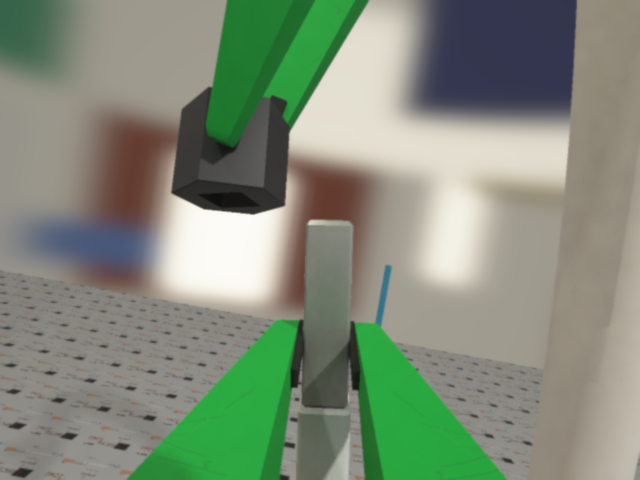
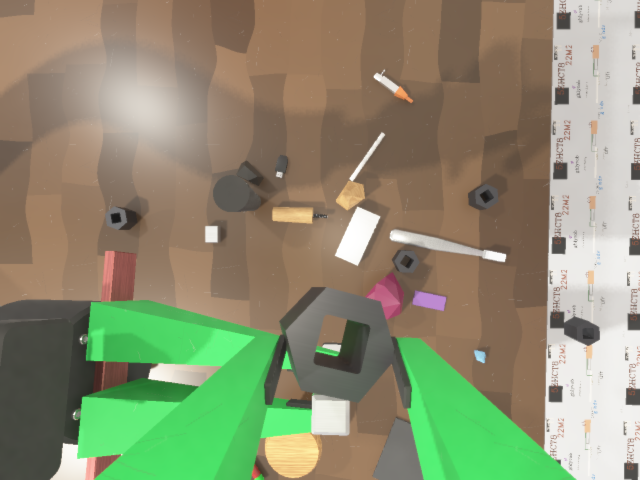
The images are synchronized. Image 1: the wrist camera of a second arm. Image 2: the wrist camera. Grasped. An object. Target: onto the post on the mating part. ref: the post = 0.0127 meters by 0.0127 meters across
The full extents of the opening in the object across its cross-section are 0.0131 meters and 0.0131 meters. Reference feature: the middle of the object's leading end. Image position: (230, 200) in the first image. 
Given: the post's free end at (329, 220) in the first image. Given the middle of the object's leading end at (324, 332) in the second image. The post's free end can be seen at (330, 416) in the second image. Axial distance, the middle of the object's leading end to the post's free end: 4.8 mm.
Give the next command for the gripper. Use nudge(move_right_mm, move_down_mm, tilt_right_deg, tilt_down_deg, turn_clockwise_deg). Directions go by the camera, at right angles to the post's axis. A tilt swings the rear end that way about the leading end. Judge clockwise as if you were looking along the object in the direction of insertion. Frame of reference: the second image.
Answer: nudge(1.8, 28.0, -13, 0, -14)
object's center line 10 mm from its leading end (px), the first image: (233, 166)
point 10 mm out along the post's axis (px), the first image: (331, 185)
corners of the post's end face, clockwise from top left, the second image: (314, 399), (346, 400), (346, 433), (314, 432)
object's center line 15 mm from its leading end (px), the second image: (334, 338)
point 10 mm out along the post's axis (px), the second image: (329, 427)
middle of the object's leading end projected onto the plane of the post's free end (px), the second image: (324, 330)
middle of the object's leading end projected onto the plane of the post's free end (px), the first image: (229, 217)
